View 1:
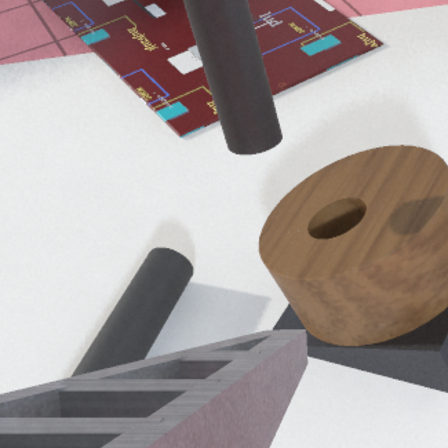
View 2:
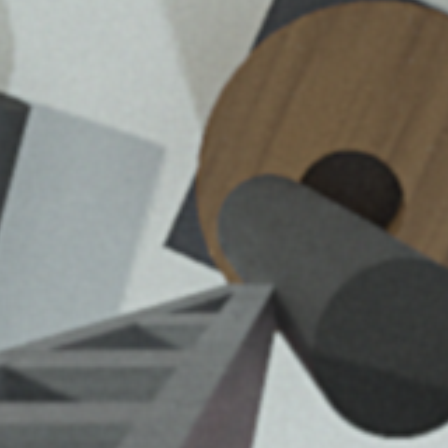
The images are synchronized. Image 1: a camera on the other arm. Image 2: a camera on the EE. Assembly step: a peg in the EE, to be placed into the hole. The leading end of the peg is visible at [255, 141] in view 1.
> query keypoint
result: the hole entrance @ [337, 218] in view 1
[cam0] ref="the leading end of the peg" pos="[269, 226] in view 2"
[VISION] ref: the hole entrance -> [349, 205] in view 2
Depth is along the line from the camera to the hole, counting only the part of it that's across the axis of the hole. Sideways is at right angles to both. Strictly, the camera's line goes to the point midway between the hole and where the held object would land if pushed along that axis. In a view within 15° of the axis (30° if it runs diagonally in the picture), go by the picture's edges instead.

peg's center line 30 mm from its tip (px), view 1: [226, 37]
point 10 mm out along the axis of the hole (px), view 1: [322, 191]
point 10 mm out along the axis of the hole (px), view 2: [347, 214]
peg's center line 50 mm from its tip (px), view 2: [336, 287]
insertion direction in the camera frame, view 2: [0.00, -0.16, 0.99]
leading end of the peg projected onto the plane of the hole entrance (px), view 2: [287, 196]
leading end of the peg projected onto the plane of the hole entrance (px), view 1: [305, 225]
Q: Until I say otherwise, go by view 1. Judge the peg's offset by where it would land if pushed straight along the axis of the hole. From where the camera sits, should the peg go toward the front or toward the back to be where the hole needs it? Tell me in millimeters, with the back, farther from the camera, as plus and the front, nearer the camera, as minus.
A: -5 mm
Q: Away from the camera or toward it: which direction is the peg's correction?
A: Toward the camera.
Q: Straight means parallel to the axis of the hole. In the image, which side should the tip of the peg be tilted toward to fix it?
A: Right
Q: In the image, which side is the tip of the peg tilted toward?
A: Left
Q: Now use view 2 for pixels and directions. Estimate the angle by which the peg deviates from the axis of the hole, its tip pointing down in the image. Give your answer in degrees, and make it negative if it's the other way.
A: 2
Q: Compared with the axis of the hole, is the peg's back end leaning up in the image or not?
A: yes
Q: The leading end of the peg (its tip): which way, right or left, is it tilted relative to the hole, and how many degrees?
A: Left, 13°
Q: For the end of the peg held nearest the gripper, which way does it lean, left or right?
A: right
